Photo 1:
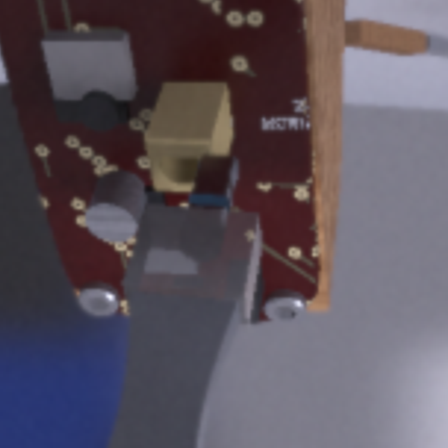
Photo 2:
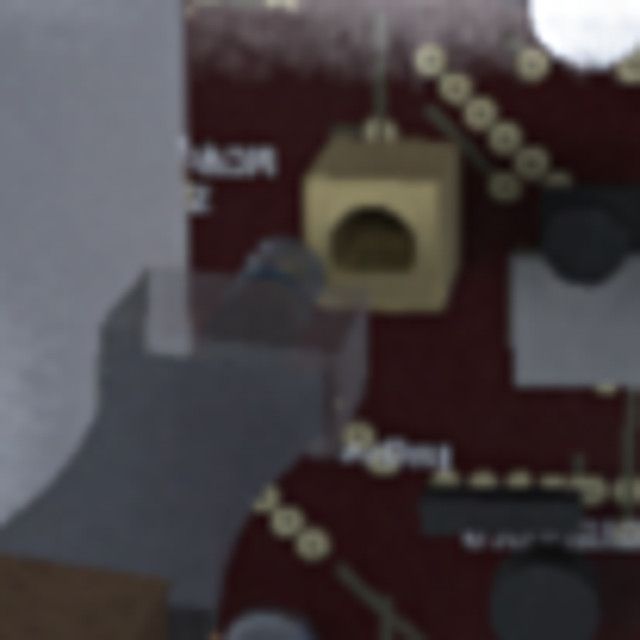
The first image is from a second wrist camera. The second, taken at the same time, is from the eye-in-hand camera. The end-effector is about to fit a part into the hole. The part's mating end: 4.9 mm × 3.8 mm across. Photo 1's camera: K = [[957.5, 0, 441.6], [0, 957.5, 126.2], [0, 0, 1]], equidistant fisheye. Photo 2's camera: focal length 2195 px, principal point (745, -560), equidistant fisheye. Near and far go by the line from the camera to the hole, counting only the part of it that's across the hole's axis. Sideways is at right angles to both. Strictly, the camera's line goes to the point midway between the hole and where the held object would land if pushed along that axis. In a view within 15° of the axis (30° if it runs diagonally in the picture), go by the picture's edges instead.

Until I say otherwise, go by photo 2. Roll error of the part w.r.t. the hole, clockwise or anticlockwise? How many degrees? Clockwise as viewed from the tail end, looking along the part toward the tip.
Clockwise, 3 deg
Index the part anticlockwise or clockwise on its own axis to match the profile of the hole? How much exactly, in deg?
Anticlockwise, 3 deg
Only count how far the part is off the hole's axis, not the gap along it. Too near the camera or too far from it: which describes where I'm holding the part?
Too far from it.
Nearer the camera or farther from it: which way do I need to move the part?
Nearer the camera.
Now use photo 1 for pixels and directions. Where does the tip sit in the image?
(219, 163)
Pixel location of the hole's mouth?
(181, 167)
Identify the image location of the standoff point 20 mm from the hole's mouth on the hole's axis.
(148, 288)
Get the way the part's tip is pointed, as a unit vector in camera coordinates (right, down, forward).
[-0.02, -0.62, 0.79]
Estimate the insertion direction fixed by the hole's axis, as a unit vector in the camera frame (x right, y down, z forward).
[-0.02, -0.62, 0.79]
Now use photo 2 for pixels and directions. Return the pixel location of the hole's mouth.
(372, 246)
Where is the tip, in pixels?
(287, 274)
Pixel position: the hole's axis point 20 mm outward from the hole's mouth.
(325, 343)
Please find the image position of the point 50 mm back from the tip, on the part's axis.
(90, 600)
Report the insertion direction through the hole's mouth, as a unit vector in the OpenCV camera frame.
[-0.04, 0.10, 0.99]
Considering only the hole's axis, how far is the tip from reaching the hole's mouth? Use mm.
1.0 mm
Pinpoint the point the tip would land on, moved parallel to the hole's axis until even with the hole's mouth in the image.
(290, 269)
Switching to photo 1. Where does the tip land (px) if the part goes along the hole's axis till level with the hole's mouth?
(220, 157)
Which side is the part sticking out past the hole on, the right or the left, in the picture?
right
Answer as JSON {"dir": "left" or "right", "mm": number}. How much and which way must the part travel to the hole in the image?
{"dir": "left", "mm": 4.4}
